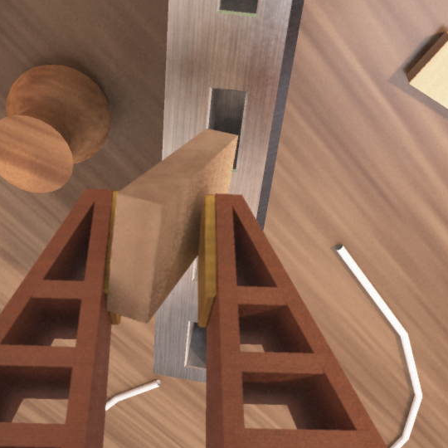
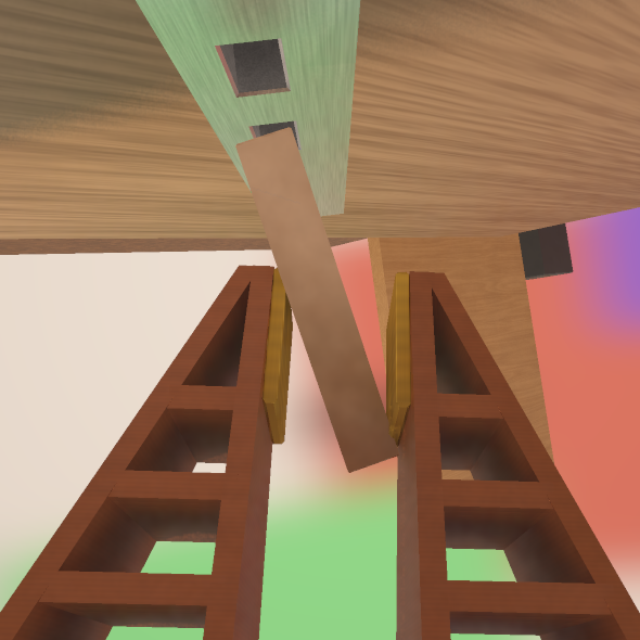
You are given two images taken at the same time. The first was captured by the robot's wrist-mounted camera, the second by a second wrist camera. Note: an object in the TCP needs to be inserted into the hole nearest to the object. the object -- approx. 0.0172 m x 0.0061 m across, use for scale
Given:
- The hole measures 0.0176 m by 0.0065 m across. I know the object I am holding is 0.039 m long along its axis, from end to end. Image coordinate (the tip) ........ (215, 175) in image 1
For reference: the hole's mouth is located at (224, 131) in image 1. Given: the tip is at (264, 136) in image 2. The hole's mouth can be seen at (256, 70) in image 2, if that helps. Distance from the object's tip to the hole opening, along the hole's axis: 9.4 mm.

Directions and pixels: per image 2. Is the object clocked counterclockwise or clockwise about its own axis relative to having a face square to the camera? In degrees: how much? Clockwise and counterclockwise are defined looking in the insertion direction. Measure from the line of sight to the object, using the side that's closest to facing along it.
Counterclockwise, 1 deg
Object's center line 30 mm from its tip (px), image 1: (157, 235)
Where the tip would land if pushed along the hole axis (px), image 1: (220, 149)
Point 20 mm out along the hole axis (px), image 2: (276, 230)

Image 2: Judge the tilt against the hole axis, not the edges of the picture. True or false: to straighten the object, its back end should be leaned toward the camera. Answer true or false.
true
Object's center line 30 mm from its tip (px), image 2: (344, 371)
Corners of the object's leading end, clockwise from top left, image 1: (206, 128), (238, 135), (223, 220), (193, 212)
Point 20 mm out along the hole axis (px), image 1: (211, 188)
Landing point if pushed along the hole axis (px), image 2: (255, 58)

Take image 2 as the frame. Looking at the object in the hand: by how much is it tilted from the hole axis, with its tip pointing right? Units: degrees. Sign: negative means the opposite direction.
-12

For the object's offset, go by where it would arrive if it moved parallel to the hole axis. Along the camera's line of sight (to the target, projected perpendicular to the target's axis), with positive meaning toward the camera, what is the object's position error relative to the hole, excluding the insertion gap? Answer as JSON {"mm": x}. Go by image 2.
{"mm": 4}

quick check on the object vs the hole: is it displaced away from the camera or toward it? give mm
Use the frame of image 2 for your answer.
toward the camera, 4 mm
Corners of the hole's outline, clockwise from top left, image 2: (219, 46), (277, 40), (287, 90), (239, 96)
